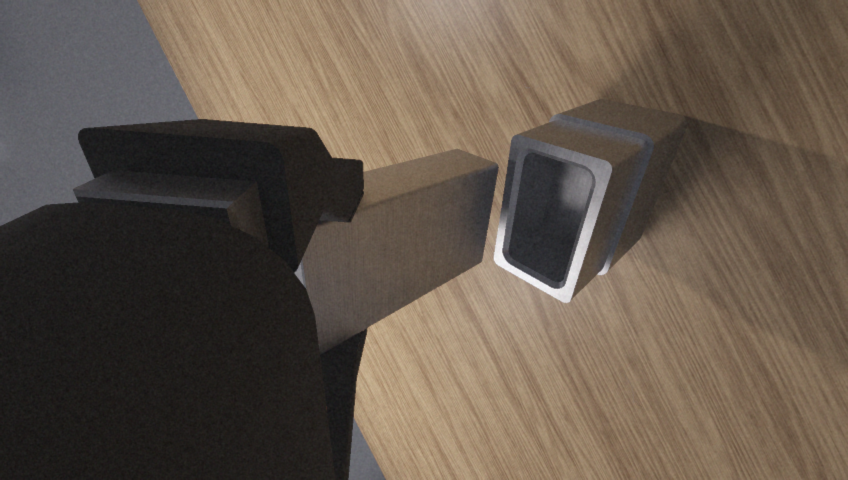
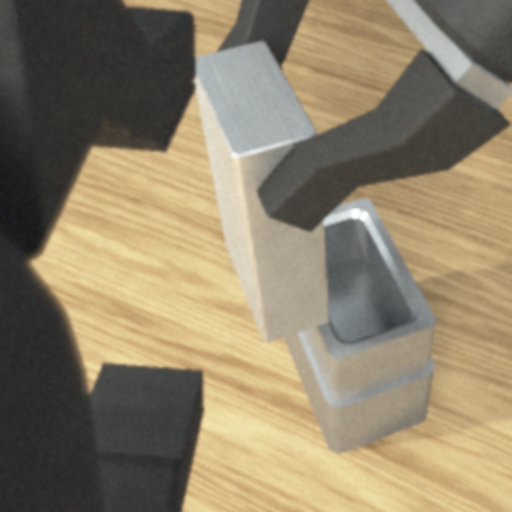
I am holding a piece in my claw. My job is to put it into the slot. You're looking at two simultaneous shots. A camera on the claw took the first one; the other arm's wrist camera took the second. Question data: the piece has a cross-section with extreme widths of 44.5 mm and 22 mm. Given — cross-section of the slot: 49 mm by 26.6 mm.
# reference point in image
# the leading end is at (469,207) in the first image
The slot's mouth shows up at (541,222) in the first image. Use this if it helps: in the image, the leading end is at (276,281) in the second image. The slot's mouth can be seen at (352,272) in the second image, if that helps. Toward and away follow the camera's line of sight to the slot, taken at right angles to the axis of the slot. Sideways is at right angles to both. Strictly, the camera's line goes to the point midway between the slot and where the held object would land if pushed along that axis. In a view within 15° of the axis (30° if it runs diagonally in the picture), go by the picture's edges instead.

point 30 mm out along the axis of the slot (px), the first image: (492,254)
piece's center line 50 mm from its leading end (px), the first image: (369,248)
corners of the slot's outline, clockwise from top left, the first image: (522,151), (592,174), (559,288), (504,257)
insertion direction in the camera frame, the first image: [0.72, -0.38, 0.58]
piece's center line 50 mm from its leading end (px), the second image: (261,171)
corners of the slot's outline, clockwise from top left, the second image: (292,232), (360,211), (416,316), (342,341)
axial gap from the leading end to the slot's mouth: 1.02 cm
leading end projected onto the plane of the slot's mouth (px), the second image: (278,299)
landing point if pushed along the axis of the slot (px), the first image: (484,199)

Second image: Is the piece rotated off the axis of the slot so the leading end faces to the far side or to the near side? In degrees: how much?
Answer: near side, 4.0 deg

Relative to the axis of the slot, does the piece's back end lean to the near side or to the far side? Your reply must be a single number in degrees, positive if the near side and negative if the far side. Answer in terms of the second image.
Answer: -4.0

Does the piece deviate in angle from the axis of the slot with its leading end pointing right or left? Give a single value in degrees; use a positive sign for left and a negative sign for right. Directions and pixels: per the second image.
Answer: -1.3

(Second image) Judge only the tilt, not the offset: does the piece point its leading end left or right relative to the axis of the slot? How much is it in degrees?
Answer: right, 1.3 deg

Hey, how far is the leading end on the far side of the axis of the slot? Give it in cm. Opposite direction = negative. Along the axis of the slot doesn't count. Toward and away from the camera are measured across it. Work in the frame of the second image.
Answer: -0.95

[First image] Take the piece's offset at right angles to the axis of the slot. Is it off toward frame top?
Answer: Yes

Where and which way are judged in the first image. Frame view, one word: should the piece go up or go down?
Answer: down
